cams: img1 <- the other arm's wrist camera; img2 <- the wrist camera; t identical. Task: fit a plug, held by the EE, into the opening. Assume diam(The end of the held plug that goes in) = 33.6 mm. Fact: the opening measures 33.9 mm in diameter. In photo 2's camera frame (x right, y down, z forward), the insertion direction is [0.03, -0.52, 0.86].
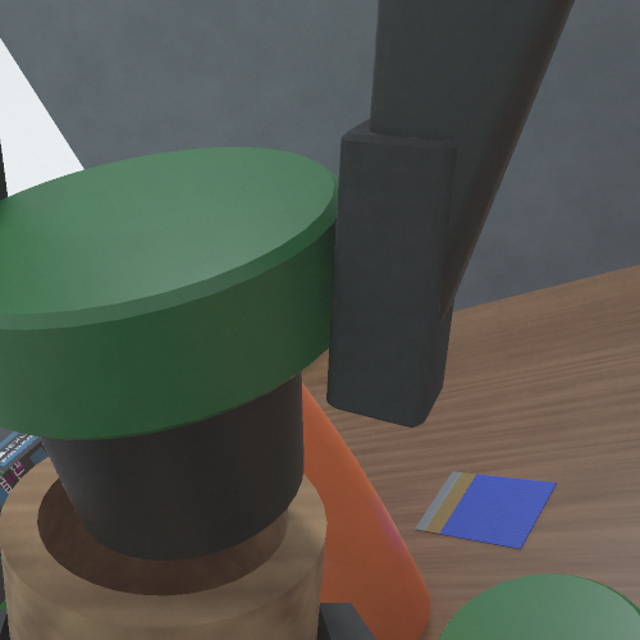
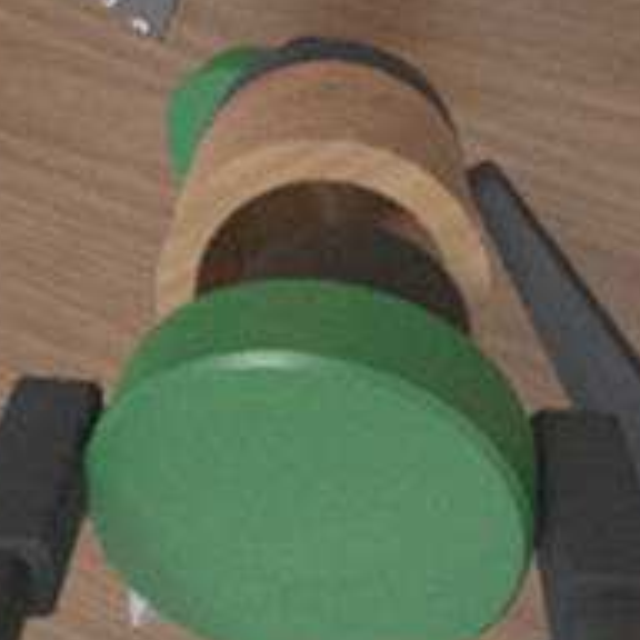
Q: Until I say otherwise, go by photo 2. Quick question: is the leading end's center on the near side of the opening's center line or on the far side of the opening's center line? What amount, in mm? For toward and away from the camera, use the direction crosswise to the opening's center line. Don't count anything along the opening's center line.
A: Near side, 0.1 mm

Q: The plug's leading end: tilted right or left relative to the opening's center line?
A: Right

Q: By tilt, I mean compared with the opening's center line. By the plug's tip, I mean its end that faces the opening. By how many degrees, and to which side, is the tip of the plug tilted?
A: 7° to the right

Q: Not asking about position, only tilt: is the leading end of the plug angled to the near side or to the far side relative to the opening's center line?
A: Near side

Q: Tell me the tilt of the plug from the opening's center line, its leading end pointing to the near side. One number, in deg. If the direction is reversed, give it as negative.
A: +10

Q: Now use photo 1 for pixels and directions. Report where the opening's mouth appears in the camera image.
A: x=163, y=507

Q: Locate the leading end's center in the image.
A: x=188, y=473

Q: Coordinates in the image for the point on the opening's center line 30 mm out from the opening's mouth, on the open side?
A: x=162, y=300

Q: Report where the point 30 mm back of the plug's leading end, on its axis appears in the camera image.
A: x=138, y=266

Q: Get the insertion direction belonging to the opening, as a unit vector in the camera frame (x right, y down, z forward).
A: [-0.01, 0.93, 0.37]

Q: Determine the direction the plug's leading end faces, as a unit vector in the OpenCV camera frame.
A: [0.19, 0.87, 0.46]

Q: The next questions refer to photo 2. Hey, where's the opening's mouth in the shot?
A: x=322, y=302

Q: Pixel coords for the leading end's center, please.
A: x=350, y=325

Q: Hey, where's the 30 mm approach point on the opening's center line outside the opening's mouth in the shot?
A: x=315, y=424

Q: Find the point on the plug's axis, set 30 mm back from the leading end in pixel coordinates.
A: x=311, y=493

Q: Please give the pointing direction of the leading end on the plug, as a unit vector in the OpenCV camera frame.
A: [0.16, -0.65, 0.74]

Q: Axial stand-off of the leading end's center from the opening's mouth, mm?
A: 6.5 mm

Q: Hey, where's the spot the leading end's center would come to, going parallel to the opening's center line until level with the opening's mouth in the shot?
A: x=351, y=303

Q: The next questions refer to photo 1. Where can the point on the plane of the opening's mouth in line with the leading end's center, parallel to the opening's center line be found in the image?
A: x=188, y=515

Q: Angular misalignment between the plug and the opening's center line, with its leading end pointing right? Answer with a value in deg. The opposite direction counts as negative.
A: +11
